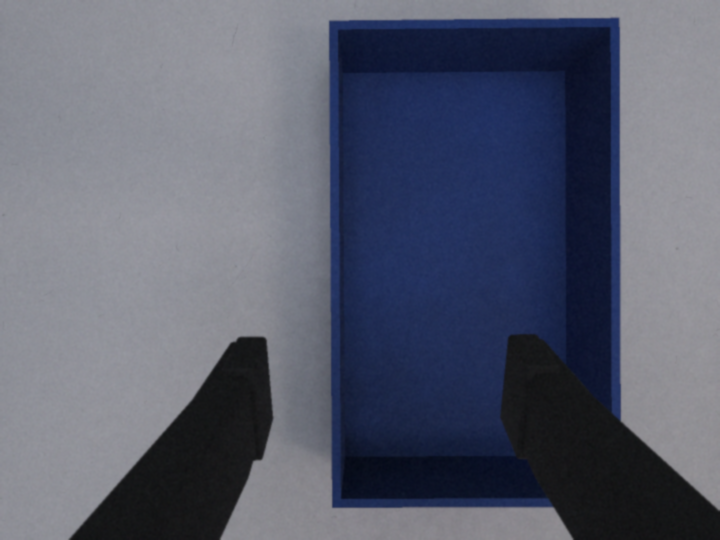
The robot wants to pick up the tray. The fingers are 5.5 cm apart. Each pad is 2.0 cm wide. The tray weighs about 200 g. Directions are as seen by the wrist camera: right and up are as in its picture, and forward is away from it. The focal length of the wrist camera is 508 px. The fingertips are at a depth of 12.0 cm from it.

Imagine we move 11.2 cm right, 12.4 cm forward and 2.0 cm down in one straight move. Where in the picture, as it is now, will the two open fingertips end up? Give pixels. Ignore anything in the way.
(548, 364) and (663, 363)

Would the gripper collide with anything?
No.

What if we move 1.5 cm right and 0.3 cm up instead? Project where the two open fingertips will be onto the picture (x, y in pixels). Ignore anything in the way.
(331, 365) and (564, 364)

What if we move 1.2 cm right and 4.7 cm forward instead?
(332, 348) and (499, 347)

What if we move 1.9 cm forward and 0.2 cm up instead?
(282, 357) and (483, 355)

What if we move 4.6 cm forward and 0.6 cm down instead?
(295, 367) and (463, 365)

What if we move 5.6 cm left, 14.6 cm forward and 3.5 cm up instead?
(213, 252) and (317, 251)

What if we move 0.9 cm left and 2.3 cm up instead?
(230, 283) and (463, 281)

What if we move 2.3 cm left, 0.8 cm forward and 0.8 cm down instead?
(185, 402) and (403, 401)
